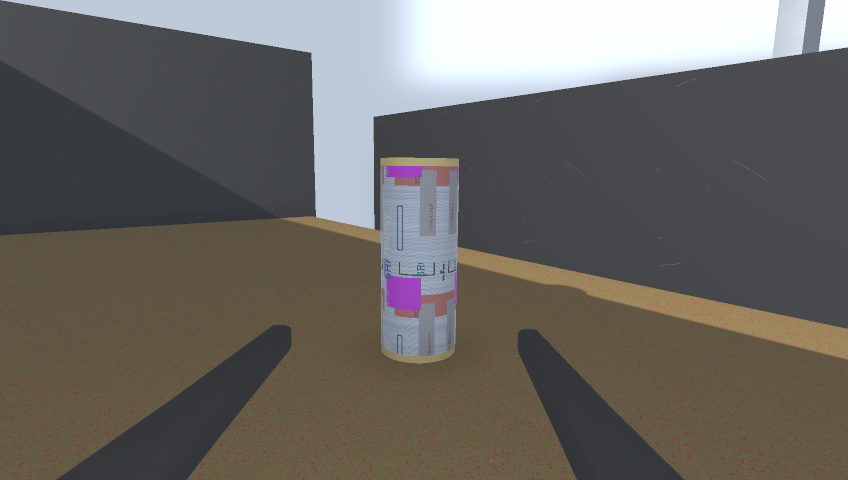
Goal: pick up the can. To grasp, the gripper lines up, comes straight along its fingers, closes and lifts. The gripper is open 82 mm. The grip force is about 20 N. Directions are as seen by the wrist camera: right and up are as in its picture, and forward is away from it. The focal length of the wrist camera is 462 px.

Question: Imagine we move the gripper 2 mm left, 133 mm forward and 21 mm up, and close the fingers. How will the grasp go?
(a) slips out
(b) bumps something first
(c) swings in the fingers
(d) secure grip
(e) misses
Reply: a

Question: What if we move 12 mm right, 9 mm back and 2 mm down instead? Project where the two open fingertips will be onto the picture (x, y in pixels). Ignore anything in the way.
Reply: [319, 348] and [559, 353]

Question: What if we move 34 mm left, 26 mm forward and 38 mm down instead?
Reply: [229, 414] and [423, 418]

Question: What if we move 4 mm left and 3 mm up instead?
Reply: [281, 328] and [507, 332]

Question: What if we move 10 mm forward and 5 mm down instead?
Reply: [298, 344] and [512, 348]

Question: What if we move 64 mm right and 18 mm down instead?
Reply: [467, 387] and [695, 391]

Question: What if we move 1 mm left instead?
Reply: [289, 336] and [515, 340]

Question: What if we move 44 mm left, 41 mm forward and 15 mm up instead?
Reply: [220, 284] and [401, 287]

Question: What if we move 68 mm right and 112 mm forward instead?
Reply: [455, 298] and [592, 300]
